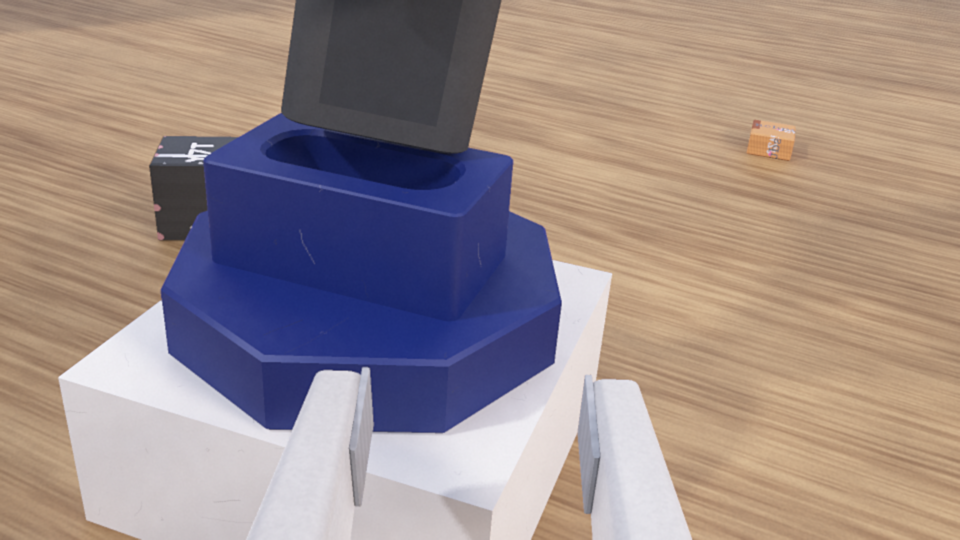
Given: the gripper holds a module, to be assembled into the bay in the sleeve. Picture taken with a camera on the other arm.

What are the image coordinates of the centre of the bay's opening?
[362, 157]
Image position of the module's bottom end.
[376, 128]
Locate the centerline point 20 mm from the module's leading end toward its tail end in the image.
[393, 29]
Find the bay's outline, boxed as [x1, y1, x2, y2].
[265, 130, 461, 187]
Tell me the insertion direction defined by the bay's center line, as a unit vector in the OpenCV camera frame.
[-0.06, 0.87, 0.49]
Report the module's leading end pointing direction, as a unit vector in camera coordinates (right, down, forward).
[-0.22, 0.88, 0.41]
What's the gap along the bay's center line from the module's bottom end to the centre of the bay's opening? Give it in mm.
3.7 mm
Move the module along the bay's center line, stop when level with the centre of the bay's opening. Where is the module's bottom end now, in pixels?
[375, 145]
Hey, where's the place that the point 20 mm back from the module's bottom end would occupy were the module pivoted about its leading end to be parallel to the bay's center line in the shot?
[376, 28]
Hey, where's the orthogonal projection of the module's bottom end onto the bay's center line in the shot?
[362, 140]
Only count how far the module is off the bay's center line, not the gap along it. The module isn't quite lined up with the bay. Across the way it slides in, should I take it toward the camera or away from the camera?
toward
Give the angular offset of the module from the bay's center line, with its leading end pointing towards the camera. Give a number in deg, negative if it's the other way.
3
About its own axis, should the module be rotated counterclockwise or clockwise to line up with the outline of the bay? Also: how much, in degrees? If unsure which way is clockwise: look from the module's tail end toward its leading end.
Clockwise, 22°
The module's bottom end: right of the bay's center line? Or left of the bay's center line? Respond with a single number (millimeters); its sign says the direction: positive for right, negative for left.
2.7
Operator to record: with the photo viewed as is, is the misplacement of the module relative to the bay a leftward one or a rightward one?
Rightward
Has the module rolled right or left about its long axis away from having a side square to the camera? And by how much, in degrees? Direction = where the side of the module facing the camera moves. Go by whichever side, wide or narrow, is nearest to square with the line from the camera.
0°
